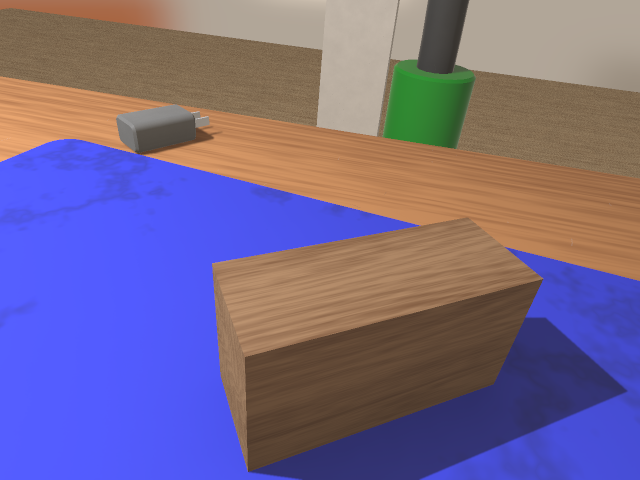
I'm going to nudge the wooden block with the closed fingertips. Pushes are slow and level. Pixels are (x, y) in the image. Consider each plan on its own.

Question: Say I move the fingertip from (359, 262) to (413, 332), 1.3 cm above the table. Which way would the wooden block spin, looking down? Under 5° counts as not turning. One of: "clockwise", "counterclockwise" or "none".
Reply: clockwise

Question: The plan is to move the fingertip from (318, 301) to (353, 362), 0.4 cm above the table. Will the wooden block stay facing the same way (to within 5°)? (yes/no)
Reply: yes

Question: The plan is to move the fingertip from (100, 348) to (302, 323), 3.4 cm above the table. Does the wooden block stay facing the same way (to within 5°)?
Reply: Yes

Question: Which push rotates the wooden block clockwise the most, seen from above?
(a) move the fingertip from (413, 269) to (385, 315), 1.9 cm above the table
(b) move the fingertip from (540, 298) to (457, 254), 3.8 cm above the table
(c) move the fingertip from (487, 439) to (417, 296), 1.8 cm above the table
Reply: (a)

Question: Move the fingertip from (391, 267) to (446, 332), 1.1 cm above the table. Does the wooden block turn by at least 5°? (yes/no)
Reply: yes

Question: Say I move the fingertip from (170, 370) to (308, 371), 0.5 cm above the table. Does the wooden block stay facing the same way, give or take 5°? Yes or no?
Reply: Yes

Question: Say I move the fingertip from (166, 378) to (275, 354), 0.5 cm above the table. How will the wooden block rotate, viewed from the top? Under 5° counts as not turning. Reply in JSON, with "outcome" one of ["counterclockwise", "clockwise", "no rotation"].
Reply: {"outcome": "clockwise"}
